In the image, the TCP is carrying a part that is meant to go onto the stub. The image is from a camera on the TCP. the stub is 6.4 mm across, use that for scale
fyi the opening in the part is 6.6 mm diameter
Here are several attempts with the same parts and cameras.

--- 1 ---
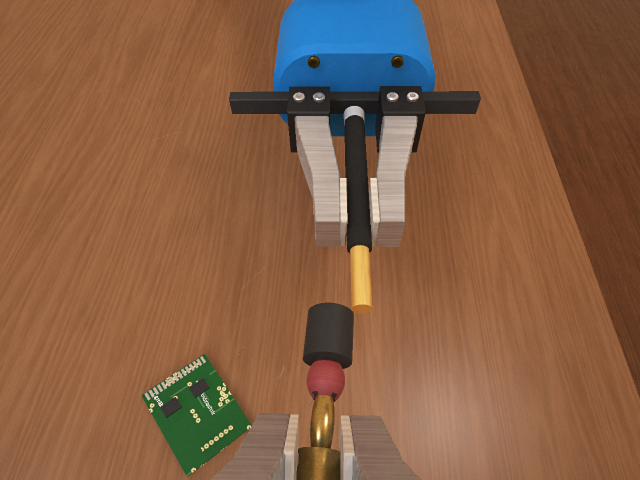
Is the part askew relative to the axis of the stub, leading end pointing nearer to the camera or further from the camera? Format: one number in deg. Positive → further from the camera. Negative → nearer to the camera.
2
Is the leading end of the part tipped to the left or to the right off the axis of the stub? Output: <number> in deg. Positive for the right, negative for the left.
4
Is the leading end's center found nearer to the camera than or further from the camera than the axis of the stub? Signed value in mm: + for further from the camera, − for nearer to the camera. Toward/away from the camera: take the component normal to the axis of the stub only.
-1.1

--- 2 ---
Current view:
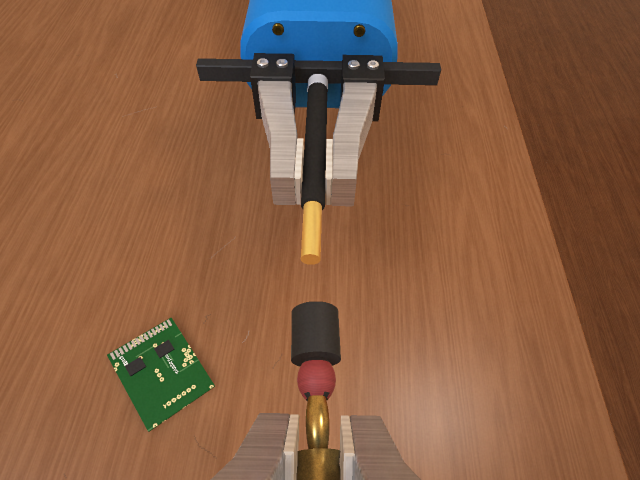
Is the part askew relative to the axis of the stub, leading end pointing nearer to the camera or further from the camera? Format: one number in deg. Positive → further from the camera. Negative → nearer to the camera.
0
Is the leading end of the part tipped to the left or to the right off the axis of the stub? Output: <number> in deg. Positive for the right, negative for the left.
-3
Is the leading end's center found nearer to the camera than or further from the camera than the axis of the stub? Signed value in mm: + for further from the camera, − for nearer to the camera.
2.2

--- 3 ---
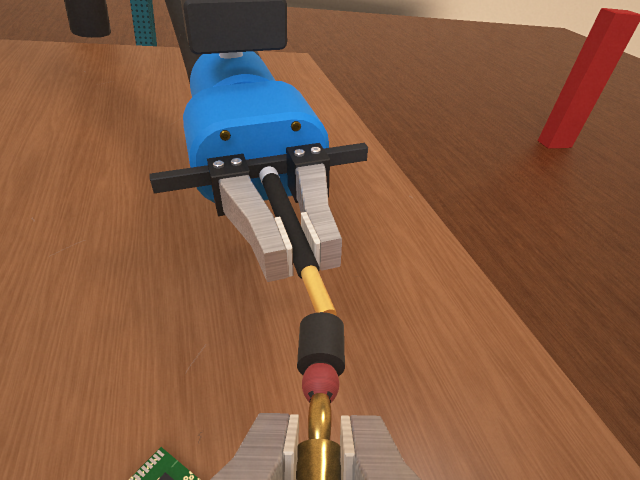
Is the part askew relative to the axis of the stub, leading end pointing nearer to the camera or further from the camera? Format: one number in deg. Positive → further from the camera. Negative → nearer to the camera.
5
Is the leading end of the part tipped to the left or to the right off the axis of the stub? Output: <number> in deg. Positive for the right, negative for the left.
18
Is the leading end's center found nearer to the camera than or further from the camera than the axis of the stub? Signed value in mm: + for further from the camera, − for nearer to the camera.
-2.2

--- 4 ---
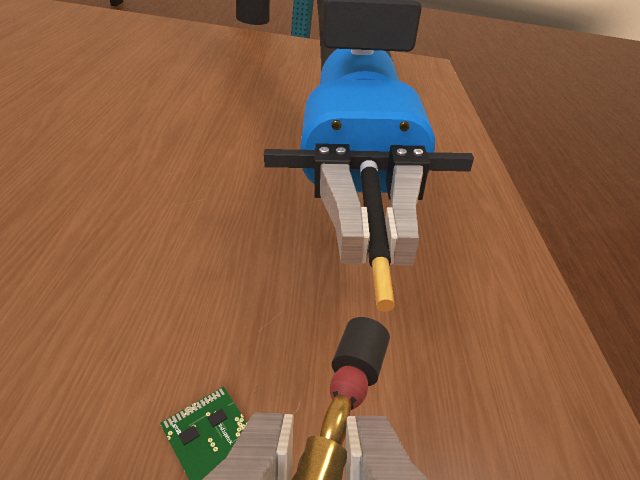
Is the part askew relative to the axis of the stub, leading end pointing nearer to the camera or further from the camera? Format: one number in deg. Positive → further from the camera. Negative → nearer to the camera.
3
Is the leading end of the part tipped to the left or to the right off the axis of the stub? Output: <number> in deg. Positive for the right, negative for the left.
19
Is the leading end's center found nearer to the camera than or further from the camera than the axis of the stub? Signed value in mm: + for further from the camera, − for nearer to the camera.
-5.5
